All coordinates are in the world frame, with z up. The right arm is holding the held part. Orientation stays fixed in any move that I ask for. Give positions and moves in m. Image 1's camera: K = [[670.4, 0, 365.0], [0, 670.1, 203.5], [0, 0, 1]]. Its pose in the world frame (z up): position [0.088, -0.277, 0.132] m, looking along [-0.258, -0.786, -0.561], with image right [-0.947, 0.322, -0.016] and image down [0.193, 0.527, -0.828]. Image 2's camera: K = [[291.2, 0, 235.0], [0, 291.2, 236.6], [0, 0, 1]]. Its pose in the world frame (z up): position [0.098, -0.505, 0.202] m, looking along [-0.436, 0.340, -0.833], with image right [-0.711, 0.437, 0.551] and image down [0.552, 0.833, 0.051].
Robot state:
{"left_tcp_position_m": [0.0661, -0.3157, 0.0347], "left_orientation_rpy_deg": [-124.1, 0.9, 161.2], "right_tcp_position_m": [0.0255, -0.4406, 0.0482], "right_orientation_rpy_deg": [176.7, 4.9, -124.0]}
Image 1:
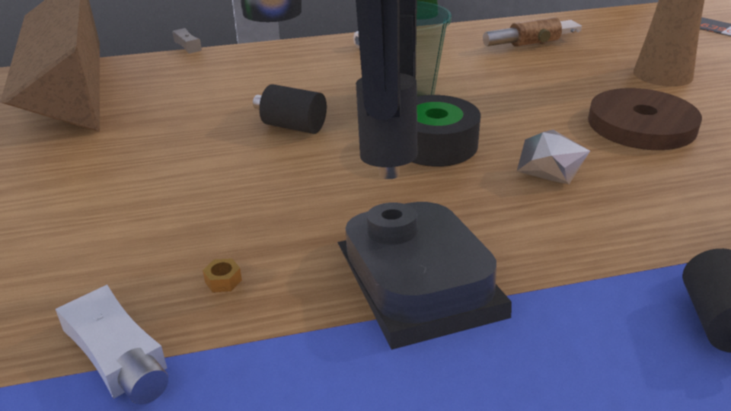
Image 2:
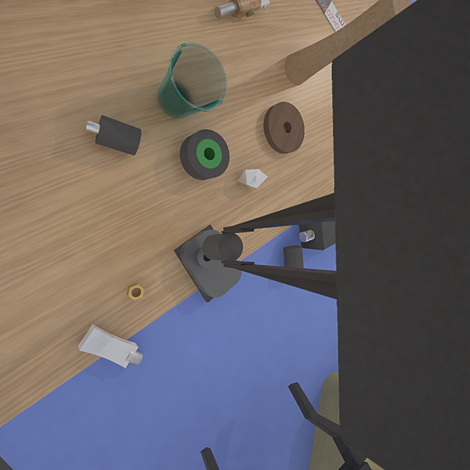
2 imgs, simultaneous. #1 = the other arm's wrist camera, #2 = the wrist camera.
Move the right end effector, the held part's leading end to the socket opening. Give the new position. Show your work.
Now at [0.0255, -0.4406, 0.0482]
Move by [0.0022, 0.0081, -0.0087]
x: 0.0255 + 0.0022 = 0.0277
y: -0.4406 + 0.0081 = -0.4325
z: 0.0482 - 0.0087 = 0.0395
Answer: [0.0277, -0.4325, 0.0395]
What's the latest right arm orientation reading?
[176.7, 4.9, -124.0]
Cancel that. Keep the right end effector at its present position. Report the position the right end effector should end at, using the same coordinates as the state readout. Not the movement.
[0.0255, -0.4406, 0.0482]
